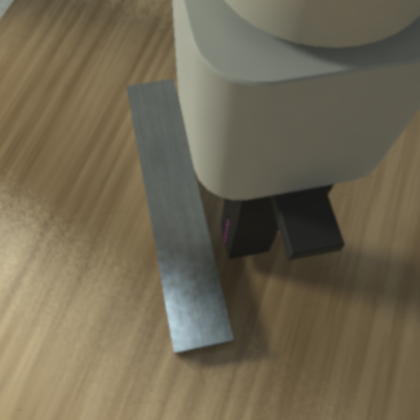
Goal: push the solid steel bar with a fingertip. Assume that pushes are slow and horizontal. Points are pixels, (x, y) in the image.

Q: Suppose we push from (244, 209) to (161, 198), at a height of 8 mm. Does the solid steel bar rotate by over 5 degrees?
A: No.
